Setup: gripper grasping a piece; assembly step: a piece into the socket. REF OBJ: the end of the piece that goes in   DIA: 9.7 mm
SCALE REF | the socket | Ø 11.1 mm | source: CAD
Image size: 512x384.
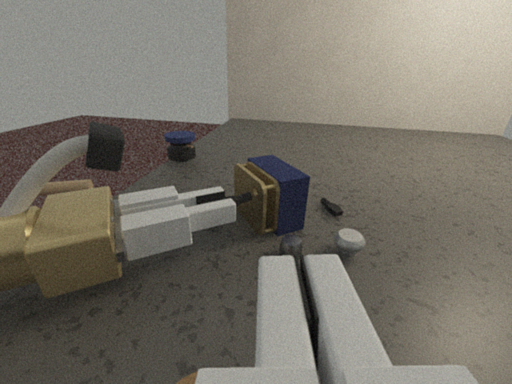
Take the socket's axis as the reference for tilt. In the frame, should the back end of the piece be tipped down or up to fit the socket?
up

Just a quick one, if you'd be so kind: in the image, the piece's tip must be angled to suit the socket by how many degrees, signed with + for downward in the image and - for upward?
+7°

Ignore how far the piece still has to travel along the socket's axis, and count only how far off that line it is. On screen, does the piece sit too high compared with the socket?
No

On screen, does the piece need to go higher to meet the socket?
Yes
